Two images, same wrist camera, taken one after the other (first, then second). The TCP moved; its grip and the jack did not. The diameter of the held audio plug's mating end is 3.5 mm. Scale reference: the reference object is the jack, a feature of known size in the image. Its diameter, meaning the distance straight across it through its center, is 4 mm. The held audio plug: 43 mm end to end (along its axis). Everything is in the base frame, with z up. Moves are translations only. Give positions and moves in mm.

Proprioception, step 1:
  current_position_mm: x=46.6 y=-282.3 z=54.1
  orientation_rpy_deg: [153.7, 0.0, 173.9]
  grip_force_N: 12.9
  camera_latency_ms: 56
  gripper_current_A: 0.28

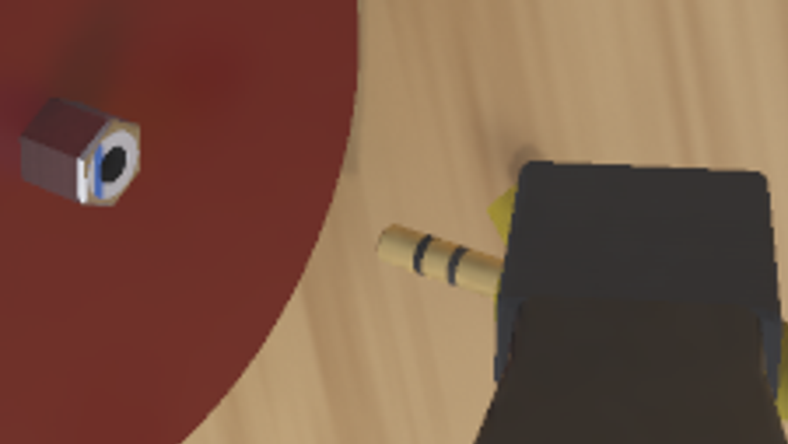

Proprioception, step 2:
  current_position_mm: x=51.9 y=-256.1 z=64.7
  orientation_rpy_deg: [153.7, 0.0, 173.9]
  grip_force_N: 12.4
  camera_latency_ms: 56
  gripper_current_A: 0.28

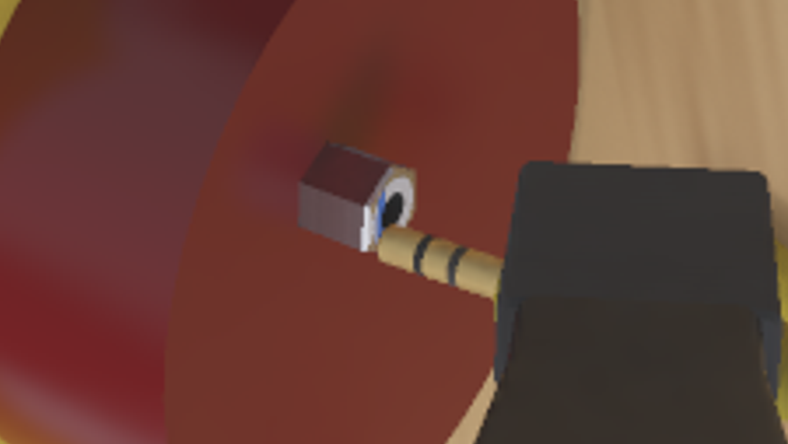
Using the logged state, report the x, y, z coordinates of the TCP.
x=51.9 y=-256.1 z=64.7
